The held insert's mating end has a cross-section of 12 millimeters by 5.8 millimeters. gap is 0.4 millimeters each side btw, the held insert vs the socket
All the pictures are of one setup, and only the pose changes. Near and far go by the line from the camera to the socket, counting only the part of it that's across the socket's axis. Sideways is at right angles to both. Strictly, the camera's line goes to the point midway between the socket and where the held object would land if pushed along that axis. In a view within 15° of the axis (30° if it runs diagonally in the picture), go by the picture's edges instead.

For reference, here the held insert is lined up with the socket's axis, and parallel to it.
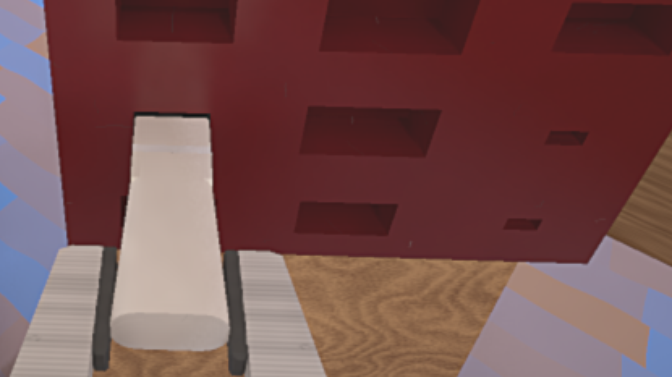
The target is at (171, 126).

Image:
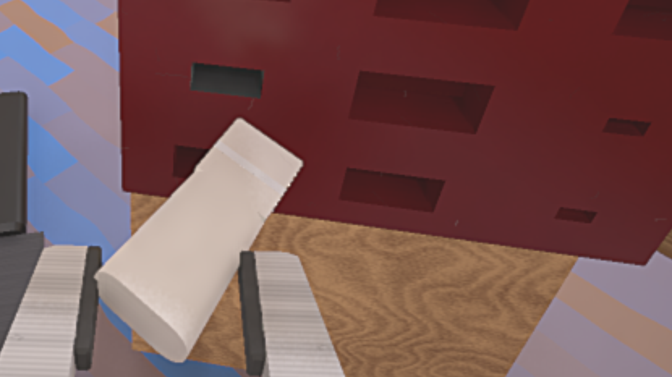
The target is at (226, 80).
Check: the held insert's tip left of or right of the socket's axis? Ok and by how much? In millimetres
right, 7.2 mm

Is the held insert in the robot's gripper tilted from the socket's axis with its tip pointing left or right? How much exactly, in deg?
right, 26.4 degrees

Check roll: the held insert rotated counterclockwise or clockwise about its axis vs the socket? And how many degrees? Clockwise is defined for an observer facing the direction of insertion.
clockwise, 13.4 degrees

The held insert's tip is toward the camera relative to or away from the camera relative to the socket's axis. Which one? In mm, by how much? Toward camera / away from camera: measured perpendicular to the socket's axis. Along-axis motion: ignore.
away, 2.6 mm

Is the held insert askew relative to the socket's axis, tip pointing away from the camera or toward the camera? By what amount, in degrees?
away, 0.8 degrees
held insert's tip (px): (265, 149)
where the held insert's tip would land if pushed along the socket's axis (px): (266, 95)

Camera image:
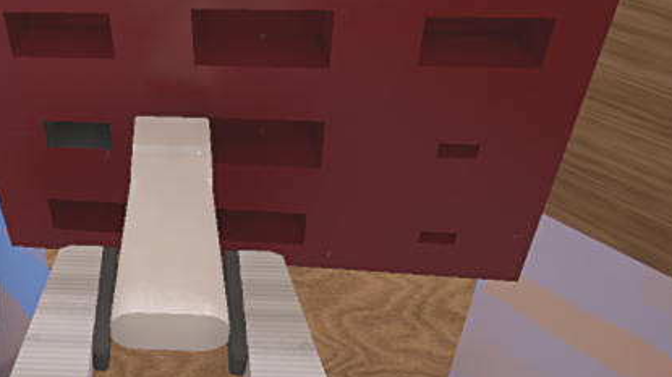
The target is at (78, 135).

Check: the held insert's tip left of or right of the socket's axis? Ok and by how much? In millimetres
right, 15.6 mm

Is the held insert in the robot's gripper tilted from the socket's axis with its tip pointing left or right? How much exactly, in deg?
left, 6.2 degrees

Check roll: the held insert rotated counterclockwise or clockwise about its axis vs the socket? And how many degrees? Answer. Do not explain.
clockwise, 5.1 degrees

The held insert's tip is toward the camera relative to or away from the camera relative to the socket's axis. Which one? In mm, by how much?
toward, 11.8 mm
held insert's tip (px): (171, 129)
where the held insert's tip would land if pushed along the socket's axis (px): (174, 109)

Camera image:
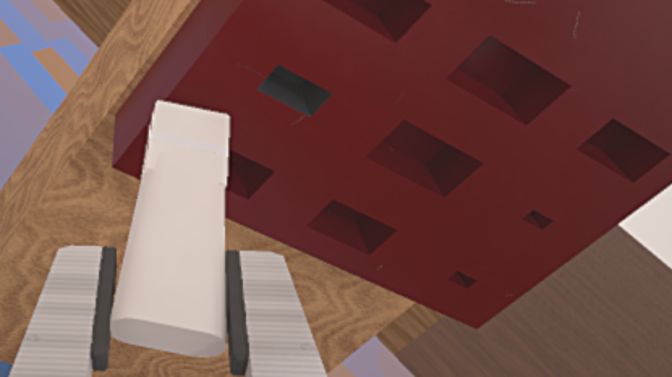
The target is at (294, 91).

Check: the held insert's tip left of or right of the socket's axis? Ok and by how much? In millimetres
left, 18.8 mm

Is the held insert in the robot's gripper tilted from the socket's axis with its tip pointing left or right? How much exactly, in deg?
right, 10.9 degrees

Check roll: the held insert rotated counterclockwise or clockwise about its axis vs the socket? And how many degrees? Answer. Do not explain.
counterclockwise, 21.9 degrees

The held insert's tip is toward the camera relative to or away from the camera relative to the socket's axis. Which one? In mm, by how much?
toward, 9.2 mm

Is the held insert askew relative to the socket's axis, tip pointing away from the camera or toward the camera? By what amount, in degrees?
toward, 9.9 degrees
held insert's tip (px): (189, 117)
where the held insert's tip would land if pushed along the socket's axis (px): (185, 73)

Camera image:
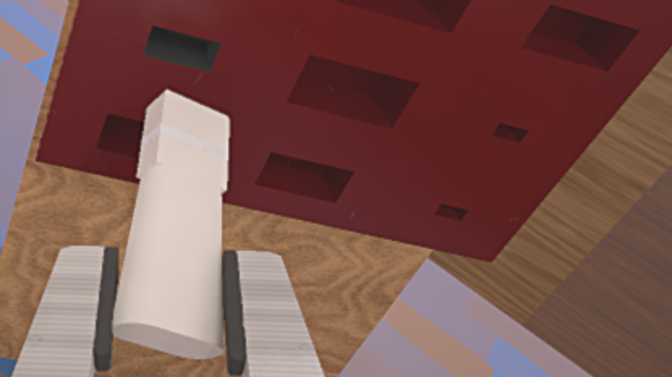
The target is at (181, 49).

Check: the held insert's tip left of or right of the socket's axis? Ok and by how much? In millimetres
right, 0.5 mm

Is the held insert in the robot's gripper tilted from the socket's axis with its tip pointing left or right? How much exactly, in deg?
right, 7.3 degrees

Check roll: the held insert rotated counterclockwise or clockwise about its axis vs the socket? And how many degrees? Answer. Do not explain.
clockwise, 14.3 degrees

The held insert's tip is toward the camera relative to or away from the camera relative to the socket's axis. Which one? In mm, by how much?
away, 3.5 mm

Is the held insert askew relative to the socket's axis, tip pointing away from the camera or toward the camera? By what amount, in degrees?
toward, 16.2 degrees
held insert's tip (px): (188, 110)
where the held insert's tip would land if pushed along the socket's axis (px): (185, 65)

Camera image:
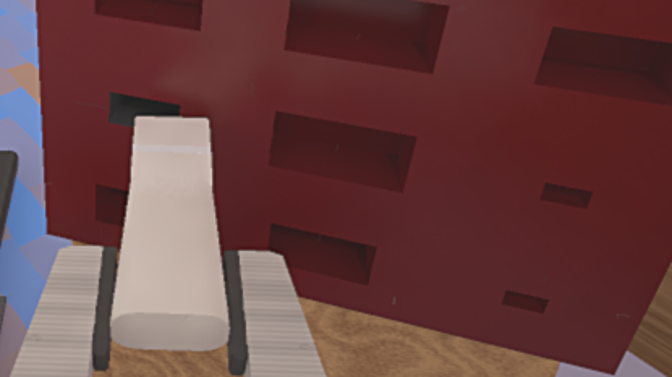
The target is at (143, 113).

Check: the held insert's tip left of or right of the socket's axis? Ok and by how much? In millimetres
right, 5.4 mm

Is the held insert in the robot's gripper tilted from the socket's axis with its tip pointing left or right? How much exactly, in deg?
left, 16.0 degrees

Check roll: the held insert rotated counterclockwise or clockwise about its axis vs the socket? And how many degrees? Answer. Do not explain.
0.0 degrees

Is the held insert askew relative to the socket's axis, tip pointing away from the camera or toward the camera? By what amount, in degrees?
toward, 3.7 degrees
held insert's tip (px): (171, 129)
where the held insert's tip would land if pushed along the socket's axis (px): (175, 119)

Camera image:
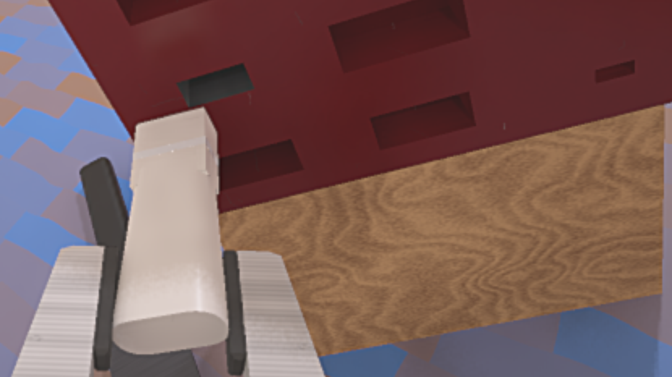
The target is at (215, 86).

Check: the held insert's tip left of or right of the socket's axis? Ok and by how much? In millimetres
left, 7.0 mm

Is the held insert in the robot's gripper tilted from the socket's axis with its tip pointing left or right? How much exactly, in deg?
right, 1.6 degrees

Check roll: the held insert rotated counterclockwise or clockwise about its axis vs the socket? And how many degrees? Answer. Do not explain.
clockwise, 0.7 degrees

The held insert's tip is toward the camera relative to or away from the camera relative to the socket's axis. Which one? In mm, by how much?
toward, 0.5 mm

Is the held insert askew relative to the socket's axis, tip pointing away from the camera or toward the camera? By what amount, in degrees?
toward, 1.5 degrees
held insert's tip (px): (176, 127)
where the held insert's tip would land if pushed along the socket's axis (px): (176, 84)

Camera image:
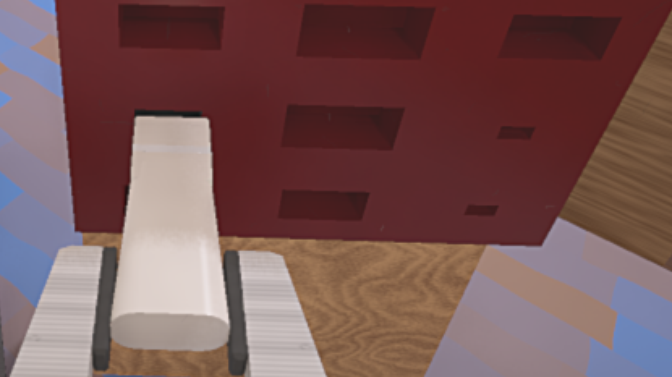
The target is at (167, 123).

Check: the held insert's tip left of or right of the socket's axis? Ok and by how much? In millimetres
right, 0.7 mm

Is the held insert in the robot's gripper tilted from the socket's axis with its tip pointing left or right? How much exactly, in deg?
0.0 degrees

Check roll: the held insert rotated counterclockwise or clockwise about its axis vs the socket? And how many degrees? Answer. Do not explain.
0.0 degrees

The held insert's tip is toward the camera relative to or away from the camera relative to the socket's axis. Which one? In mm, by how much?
toward, 9.4 mm

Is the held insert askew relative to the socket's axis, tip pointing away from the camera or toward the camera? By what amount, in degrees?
0.0 degrees
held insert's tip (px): (171, 129)
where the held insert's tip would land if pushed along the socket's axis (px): (172, 85)
